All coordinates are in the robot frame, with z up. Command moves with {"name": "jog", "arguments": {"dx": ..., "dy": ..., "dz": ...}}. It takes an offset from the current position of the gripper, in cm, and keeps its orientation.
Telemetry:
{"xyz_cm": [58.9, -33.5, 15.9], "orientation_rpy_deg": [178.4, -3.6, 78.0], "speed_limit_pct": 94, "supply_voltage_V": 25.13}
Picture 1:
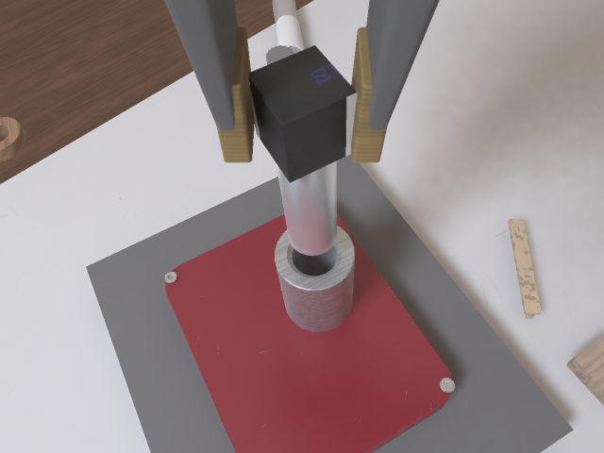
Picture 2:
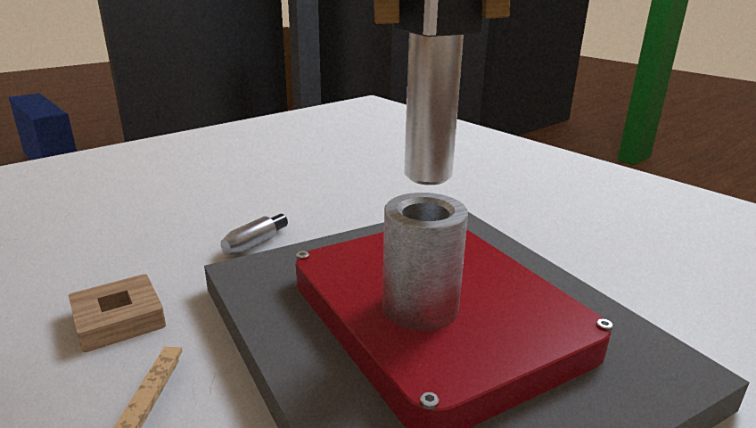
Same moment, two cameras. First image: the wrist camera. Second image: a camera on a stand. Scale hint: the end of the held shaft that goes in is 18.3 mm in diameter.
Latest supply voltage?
25.13 V
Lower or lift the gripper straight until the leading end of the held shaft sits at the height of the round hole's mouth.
{"name": "jog", "arguments": {"dx": 0.0, "dy": 0.0, "dz": -1.3}}
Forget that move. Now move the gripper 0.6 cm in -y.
{"name": "jog", "arguments": {"dx": 0.0, "dy": -0.6, "dz": 0.0}}
